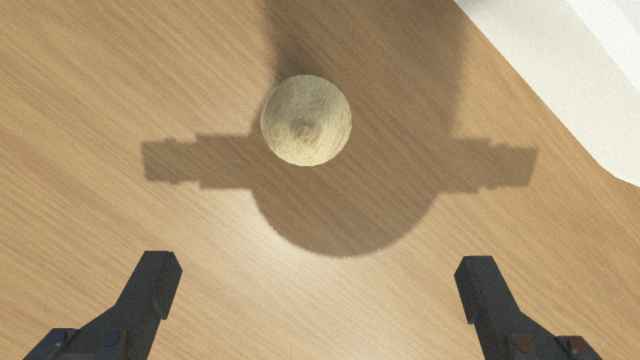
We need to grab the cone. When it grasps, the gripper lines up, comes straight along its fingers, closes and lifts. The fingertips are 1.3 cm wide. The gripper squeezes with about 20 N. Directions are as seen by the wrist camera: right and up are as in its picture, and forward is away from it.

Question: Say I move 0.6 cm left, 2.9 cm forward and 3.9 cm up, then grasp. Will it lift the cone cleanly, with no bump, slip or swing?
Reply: No.

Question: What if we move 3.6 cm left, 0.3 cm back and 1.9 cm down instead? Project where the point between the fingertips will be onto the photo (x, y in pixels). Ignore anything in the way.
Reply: (214, 318)

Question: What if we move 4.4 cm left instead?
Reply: (193, 263)

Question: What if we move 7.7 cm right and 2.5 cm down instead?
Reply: (534, 332)
